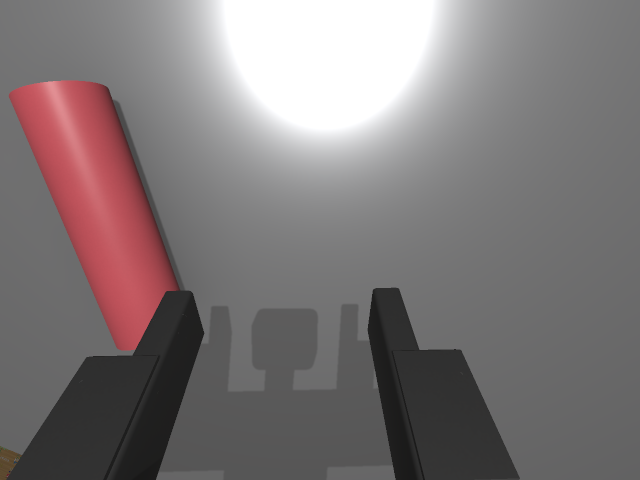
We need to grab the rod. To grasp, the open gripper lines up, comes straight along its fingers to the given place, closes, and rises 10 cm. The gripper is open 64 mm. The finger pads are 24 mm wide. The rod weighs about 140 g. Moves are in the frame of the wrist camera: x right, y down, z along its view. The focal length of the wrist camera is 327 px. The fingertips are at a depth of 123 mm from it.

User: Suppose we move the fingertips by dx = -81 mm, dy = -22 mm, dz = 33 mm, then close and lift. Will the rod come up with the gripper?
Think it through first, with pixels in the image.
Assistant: Open fingertips: [53, 251] and [190, 249]
Their height above the table: 38 mm
Way in: clear.
The fingers overlap it by 6 mm from their tips.
They meet a corner or a slope.
That's too steep for friction to hold.
Answer: No.
